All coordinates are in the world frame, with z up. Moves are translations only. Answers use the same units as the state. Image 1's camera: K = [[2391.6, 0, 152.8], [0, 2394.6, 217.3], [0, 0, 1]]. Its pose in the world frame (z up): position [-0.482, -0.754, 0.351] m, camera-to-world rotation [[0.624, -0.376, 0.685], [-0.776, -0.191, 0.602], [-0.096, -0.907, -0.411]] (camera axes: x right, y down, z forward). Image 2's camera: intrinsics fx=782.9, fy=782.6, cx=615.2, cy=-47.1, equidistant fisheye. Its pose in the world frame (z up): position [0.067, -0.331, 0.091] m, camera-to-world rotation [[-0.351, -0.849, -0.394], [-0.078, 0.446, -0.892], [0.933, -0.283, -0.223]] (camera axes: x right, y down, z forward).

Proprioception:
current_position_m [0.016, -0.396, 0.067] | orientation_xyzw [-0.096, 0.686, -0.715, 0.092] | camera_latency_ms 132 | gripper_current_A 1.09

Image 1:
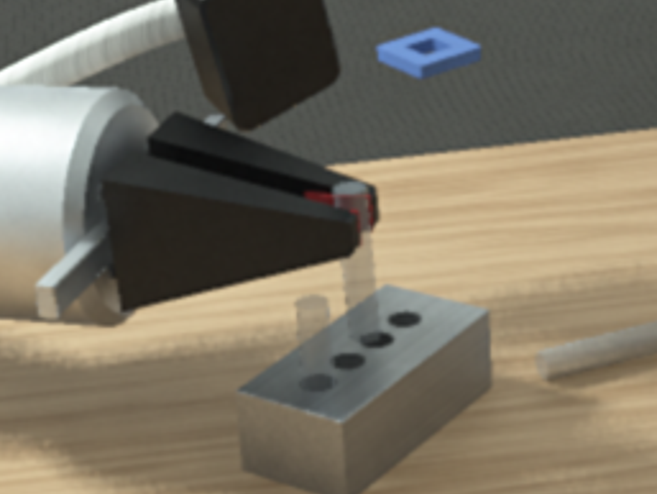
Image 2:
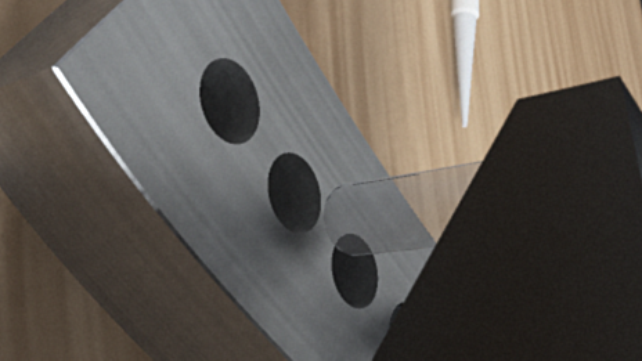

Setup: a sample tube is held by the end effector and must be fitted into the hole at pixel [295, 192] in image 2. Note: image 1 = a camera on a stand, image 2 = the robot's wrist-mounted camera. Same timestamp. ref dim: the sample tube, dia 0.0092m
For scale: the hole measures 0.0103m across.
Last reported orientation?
[-0.096, 0.686, -0.715, 0.092]

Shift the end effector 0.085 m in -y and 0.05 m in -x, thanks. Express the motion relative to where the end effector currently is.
[-0.050, -0.085, 0.000]

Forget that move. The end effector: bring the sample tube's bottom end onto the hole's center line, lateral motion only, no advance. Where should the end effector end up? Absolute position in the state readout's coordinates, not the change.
[0.022, -0.396, 0.067]
